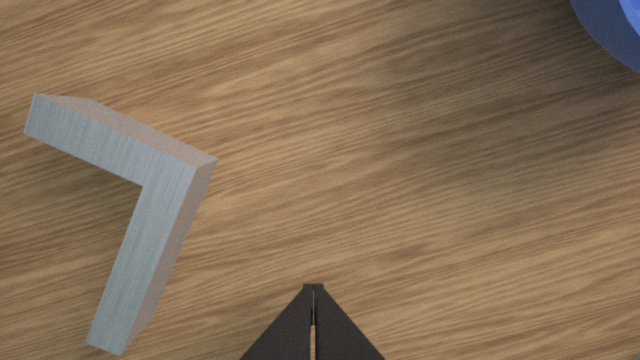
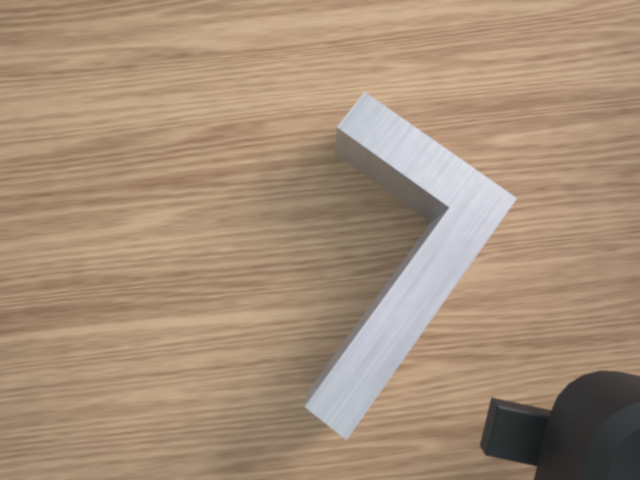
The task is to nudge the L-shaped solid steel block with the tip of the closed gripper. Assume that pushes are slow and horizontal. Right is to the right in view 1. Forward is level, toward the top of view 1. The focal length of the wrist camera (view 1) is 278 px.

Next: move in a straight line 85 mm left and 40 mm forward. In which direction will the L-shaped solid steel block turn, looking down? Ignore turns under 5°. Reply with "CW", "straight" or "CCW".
straight
